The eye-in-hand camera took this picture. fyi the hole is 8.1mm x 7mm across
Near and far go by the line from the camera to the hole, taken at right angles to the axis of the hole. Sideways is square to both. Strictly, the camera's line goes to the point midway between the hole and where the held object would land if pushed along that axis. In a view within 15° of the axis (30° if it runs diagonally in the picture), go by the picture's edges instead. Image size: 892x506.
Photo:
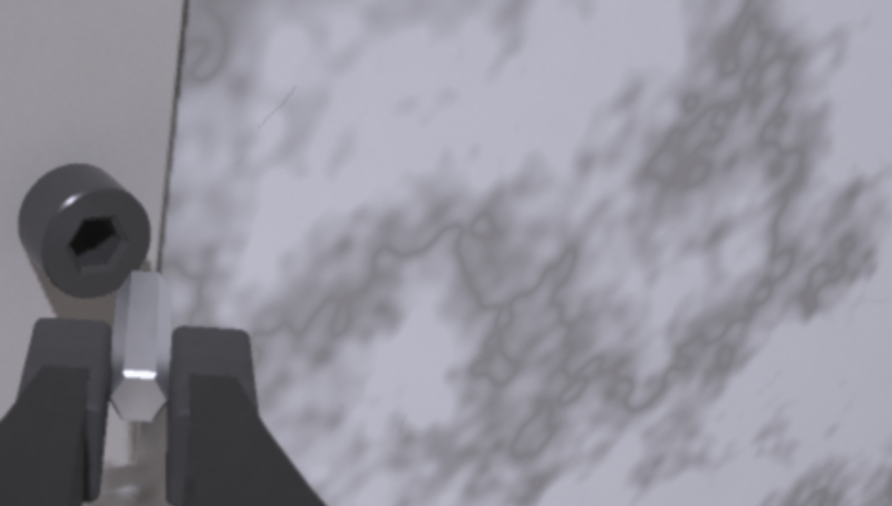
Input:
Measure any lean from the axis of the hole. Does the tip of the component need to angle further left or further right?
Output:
Further left
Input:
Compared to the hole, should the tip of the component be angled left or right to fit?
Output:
Left.
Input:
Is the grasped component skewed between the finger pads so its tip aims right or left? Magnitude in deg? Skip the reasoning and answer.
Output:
0°
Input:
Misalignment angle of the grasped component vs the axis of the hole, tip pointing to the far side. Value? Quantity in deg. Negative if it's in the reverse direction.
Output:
+20
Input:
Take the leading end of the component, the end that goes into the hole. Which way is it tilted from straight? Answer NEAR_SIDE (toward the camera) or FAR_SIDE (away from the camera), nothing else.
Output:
FAR_SIDE
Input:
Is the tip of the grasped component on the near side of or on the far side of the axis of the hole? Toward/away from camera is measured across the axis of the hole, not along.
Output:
far side
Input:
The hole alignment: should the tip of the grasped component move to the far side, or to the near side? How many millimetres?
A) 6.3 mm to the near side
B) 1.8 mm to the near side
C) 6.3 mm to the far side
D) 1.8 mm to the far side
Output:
A
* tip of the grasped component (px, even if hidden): [144, 292]
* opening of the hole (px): [98, 245]
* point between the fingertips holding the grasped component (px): [140, 367]
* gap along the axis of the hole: 7.6 mm
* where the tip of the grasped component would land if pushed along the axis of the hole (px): [123, 271]
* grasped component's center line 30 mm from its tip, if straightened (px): [242, 392]
